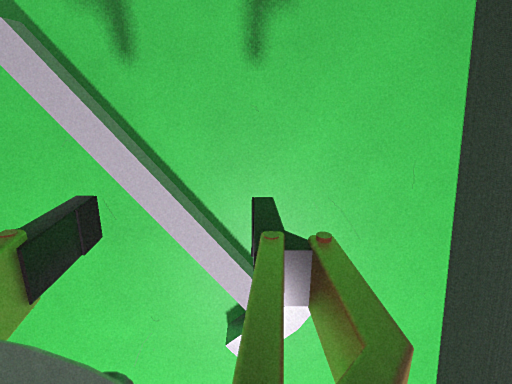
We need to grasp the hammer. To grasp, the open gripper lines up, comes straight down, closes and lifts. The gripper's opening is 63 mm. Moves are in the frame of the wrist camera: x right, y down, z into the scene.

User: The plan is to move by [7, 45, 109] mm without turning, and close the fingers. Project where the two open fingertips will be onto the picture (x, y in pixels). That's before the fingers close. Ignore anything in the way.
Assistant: [177, 266] and [263, 267]

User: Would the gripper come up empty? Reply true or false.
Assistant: false

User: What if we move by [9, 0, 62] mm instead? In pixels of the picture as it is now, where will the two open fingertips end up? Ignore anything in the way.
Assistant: [162, 209] and [267, 210]

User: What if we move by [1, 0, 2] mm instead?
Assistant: [105, 216] and [254, 217]
